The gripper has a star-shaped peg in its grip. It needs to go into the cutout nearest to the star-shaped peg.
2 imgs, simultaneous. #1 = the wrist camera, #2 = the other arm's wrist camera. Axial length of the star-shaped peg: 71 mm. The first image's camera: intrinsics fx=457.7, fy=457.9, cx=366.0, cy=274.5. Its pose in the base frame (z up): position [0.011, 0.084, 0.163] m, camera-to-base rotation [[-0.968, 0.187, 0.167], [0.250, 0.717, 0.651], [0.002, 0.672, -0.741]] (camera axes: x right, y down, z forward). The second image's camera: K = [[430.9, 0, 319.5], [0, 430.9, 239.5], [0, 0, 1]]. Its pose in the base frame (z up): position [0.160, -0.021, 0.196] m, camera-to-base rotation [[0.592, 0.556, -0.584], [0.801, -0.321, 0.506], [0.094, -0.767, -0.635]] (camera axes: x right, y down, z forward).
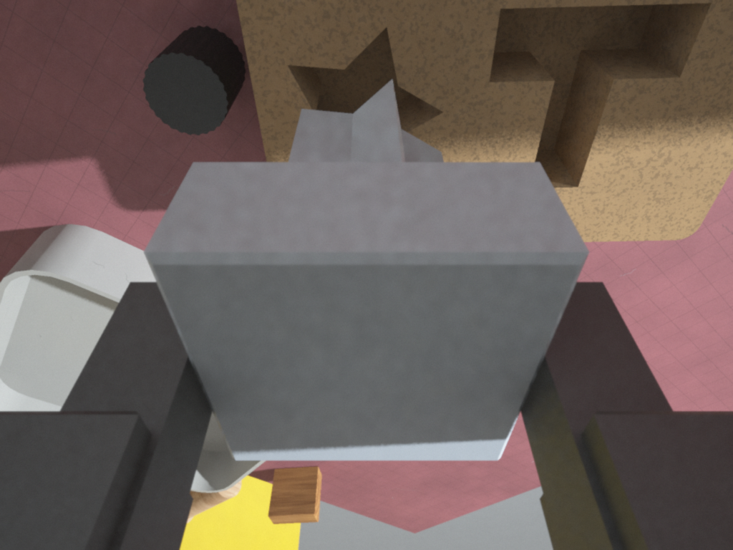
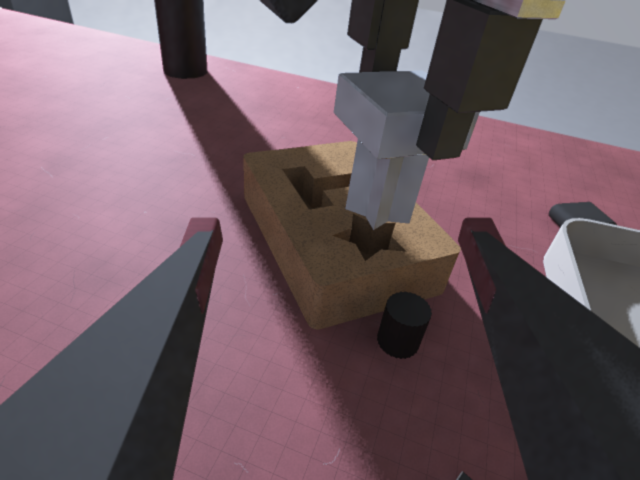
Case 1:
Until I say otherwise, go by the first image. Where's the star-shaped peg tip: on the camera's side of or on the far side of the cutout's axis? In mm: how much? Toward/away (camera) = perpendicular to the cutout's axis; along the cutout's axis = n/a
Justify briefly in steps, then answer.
The first image: tip at [366, 151], cutout at [360, 114]
The second image: tip at [378, 210], cutout at [370, 236]
Let g be the gap along the axis, d the offset away from the first image's camera, and s the offset to the right in the first image
s ≈ 1.6 mm
In the first image it looks 9.2 mm out along the axis: 0.39 g + 0.92 d - 0.01 s = 9.2
In the second image it looks 15.5 mm out along the axis: 0.79 g + 0.34 d + 0.51 s = 15.5
Solving: g = 17.5 mm, d = 2.6 mm
Answer: 2.6 mm to the far side
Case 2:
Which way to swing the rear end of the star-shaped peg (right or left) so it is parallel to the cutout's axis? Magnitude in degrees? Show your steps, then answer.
Tip at [366, 151]
50 mm back along its center line: [366, 285]
If it were straight, that would be at [367, 283]
The difference has a component of 0.6 px left
At about 5.54 px/mm, that's 0.6 / 5.54 = 0.1 mm
Its rear end leans asin(0.1 / 50) = 0° that way
Answer: 0°
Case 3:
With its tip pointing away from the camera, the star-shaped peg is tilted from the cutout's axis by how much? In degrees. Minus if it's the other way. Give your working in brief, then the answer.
If it were straight, the star-shaped peg would be seen about 27° from end-on
It's seen about 28° from end-on
Its rear end leans 28 - 27 = 1° away from the camera, so its tip points towards the camera
Answer: -1
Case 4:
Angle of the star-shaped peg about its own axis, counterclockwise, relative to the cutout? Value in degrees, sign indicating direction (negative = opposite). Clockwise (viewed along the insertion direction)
-1
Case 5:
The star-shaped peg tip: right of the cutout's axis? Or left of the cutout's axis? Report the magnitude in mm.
1.6 mm right
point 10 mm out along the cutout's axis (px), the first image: [360, 129]
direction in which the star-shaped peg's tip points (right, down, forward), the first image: [0.00, -0.68, 0.73]
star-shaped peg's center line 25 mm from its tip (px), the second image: [387, 173]
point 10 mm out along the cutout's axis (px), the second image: [373, 222]
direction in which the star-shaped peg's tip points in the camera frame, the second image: [-0.11, 0.77, 0.63]
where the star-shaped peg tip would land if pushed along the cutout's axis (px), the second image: [373, 233]
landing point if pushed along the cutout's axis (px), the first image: [366, 123]
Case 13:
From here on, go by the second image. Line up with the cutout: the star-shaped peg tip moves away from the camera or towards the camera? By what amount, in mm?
2.9 mm towards
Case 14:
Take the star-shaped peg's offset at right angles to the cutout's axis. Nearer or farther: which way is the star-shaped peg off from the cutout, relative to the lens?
Farther
